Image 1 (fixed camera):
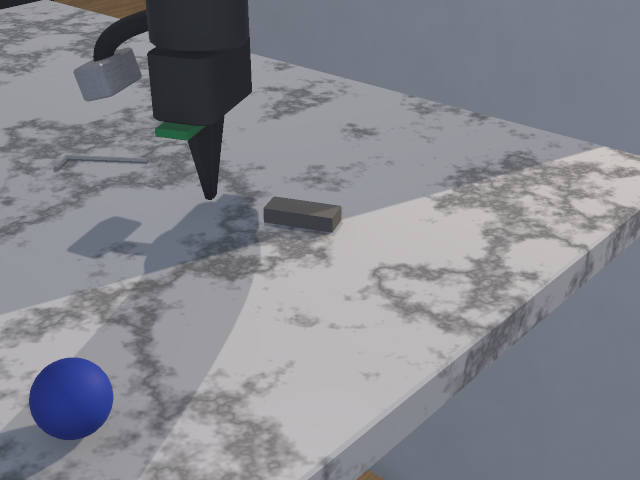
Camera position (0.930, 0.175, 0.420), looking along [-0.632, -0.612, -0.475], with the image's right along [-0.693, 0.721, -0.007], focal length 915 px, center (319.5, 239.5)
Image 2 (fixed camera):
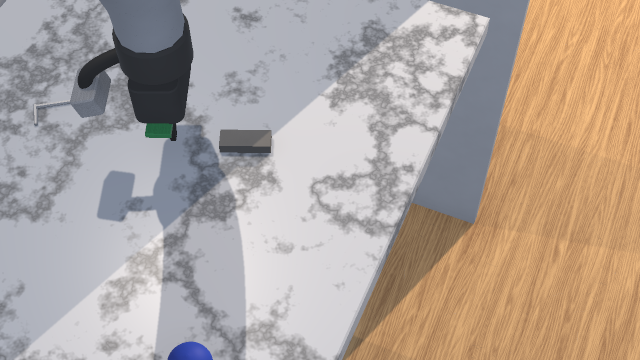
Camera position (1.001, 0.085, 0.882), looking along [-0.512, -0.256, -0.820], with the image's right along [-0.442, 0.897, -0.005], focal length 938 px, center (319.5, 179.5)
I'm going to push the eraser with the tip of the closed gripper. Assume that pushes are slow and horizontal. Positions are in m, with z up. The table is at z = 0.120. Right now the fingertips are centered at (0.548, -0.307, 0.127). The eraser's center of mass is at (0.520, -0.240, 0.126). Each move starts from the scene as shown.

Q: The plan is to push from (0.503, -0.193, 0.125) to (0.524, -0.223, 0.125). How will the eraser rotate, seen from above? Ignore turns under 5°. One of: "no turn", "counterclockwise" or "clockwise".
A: clockwise

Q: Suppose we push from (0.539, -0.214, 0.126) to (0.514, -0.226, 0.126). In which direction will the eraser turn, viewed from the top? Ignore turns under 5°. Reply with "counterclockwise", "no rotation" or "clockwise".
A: counterclockwise

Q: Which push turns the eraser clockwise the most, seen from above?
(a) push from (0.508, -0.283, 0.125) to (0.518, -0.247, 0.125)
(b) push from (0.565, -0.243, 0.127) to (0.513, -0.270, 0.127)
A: (b)

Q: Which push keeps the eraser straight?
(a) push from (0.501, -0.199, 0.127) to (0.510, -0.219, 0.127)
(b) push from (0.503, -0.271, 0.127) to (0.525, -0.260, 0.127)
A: (a)

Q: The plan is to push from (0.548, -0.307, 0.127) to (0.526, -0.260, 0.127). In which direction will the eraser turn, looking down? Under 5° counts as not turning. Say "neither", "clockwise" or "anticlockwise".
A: neither

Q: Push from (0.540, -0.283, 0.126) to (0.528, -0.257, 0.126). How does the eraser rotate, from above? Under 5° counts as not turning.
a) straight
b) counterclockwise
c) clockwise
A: a

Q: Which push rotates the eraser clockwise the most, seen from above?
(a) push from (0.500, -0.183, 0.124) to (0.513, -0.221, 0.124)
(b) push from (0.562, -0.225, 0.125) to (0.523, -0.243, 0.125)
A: (b)

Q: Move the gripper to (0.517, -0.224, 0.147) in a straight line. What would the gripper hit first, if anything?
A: Nothing

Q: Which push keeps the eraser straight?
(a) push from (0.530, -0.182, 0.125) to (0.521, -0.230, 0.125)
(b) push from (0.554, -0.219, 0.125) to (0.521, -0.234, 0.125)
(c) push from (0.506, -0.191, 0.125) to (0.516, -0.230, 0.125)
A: (c)
